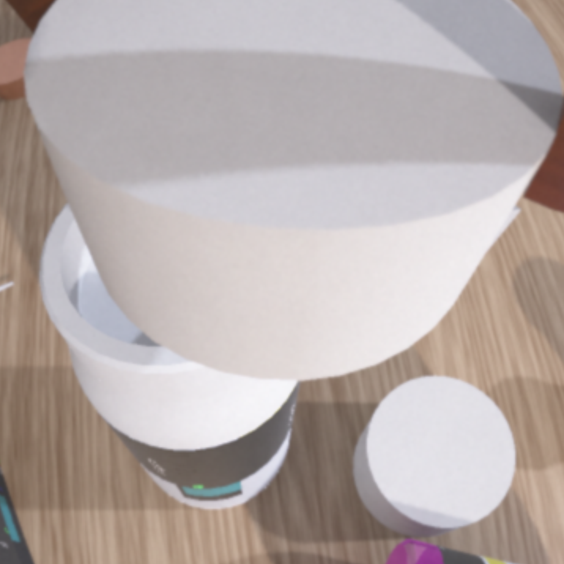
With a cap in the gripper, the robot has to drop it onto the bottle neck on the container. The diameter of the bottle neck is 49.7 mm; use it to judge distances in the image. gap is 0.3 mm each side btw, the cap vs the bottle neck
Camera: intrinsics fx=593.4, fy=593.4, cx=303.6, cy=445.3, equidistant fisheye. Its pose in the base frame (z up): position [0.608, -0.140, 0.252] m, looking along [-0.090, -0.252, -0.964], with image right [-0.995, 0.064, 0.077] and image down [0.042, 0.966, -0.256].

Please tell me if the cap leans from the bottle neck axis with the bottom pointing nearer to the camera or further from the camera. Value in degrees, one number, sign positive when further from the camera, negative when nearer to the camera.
0
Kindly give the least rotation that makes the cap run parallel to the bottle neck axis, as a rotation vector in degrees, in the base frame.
[0, 0, 0]
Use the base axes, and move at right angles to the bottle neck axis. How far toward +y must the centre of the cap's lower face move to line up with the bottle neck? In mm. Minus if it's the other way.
-10.9
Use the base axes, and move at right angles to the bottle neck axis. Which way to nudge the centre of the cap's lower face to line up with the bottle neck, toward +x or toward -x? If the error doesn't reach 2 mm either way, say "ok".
+x
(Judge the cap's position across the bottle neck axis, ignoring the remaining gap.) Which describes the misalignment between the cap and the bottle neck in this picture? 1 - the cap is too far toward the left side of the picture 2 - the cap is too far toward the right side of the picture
2
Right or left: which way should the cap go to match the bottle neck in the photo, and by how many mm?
Left, 18.3 mm
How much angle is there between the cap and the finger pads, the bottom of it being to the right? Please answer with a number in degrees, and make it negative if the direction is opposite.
-4
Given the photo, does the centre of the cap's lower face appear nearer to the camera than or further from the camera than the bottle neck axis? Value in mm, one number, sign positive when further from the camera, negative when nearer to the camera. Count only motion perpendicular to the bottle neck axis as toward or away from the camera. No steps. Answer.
-12.3
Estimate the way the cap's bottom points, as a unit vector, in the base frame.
[0.00, 0.00, -1.00]
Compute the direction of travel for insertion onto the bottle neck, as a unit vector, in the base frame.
[0.00, 0.00, -1.00]
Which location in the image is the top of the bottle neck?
(168, 245)
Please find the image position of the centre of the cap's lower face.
(283, 201)
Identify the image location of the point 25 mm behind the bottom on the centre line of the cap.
(296, 56)
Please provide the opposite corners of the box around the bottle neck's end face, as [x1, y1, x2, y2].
[43, 150, 299, 364]
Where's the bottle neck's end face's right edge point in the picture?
(299, 232)
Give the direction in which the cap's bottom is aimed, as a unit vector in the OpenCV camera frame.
[-0.08, 0.26, 0.96]
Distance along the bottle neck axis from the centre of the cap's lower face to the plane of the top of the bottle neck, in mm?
25.5 mm
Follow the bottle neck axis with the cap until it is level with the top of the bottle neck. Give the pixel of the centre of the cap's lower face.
(276, 292)
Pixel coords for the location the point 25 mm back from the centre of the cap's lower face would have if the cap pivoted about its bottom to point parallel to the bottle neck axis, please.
(296, 56)
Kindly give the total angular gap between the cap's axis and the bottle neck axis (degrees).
0°
